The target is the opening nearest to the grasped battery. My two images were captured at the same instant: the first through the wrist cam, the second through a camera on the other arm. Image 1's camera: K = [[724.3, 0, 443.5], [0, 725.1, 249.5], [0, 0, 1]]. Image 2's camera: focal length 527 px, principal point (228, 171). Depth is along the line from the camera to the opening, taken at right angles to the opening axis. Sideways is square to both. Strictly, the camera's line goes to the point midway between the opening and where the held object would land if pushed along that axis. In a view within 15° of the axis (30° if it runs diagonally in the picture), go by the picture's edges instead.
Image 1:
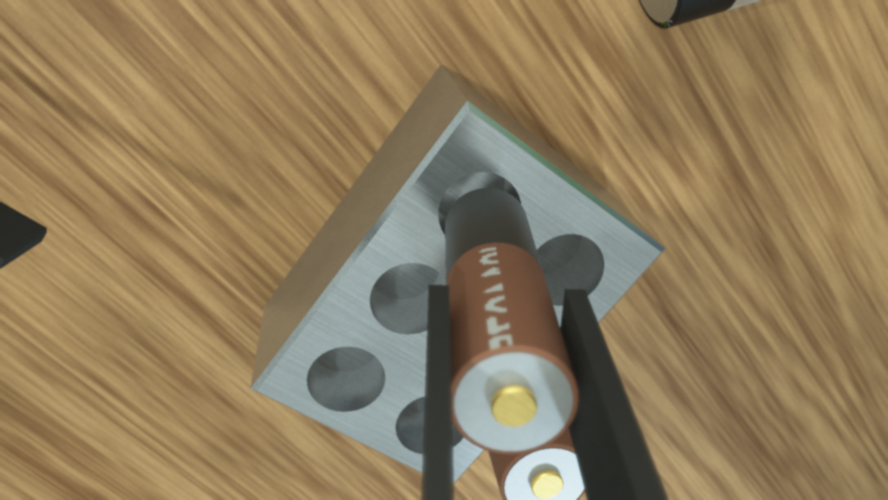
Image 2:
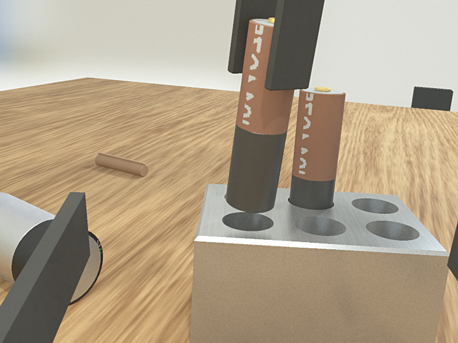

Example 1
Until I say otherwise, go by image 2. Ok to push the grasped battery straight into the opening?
Not yet. Swing the grasped battery's rear end 4° left and 7° away from the camera, pivoting on its tip. Then slide it straight in.
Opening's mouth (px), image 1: (480, 212)
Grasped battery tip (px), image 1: (486, 226)
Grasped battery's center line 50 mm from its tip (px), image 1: (504, 346)
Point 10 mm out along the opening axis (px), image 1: (488, 229)
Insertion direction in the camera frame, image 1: [-0.14, -0.42, 0.90]
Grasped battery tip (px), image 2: (249, 202)
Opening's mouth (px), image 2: (247, 221)
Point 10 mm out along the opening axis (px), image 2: (249, 196)
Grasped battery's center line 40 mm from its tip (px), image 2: (266, 98)
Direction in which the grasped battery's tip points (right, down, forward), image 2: [-0.12, 0.91, 0.39]
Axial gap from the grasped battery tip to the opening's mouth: 8 mm
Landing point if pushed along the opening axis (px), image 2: (248, 221)
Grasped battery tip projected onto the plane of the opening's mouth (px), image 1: (480, 213)
